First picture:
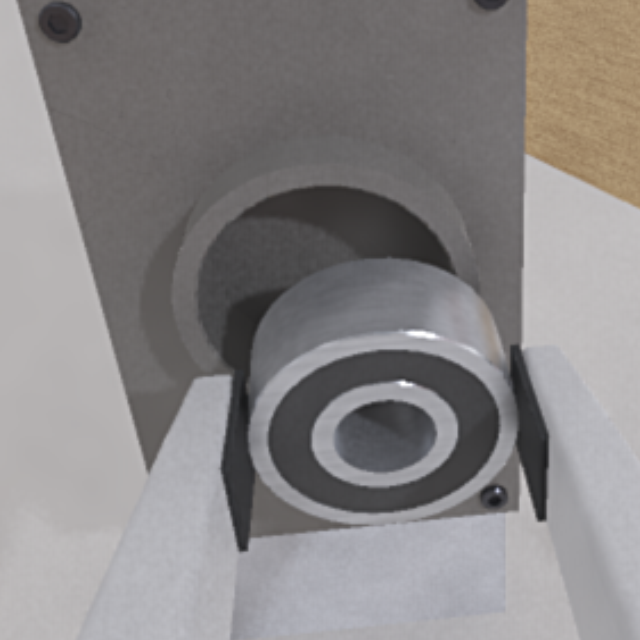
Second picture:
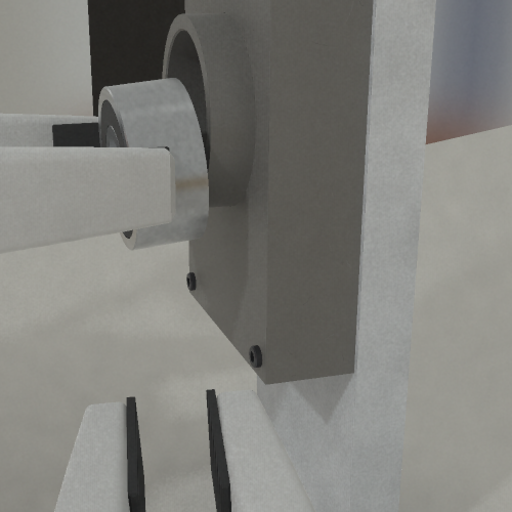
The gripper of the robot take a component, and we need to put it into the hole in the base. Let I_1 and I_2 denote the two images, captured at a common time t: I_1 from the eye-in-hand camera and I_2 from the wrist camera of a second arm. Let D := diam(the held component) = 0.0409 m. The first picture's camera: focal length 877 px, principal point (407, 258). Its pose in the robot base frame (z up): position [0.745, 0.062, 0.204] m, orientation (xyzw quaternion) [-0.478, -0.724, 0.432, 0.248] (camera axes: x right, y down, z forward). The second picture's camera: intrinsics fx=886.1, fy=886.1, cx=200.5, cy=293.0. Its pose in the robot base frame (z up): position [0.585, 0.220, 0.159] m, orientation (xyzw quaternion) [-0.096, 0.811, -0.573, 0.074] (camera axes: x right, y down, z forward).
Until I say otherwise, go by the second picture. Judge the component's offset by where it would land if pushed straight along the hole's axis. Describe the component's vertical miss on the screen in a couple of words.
Too far down

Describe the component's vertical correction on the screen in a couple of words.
Move it up

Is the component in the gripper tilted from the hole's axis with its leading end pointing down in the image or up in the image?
up

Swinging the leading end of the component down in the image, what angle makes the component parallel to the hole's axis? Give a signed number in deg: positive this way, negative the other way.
5

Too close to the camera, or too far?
Too close.

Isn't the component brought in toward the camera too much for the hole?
Yes
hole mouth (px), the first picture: (328, 303)
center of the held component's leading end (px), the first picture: (376, 358)
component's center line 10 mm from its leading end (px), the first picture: (381, 401)
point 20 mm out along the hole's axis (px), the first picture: (328, 380)
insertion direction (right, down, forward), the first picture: [-0.08, -0.50, 0.86]
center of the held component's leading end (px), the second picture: (184, 159)
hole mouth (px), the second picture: (184, 113)
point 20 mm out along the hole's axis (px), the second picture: (107, 117)
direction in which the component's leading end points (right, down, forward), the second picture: [0.95, -0.19, 0.24]
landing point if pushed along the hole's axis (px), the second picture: (191, 158)
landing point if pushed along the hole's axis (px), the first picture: (376, 351)

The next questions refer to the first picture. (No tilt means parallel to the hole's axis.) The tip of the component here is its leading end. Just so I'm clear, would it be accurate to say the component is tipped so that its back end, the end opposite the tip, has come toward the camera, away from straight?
No

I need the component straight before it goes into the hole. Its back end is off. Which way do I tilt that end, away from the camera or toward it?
Toward the camera.

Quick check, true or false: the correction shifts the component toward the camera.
True

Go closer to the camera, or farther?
Closer.
